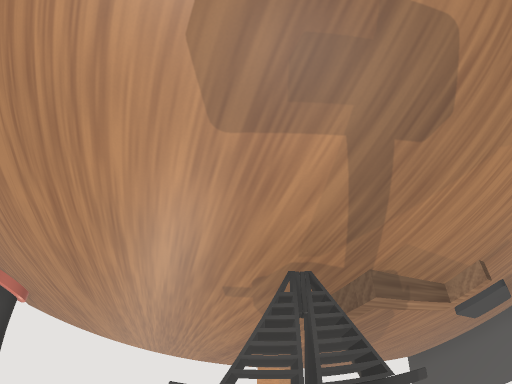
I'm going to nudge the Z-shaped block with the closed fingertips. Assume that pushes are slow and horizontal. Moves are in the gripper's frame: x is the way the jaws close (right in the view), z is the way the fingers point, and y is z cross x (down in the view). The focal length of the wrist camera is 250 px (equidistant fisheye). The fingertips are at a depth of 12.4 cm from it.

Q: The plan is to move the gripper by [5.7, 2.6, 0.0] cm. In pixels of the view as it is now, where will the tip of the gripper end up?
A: [378, 288]

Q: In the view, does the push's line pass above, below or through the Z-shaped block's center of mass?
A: Through it

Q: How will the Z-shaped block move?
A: It slides along with almost no turn.
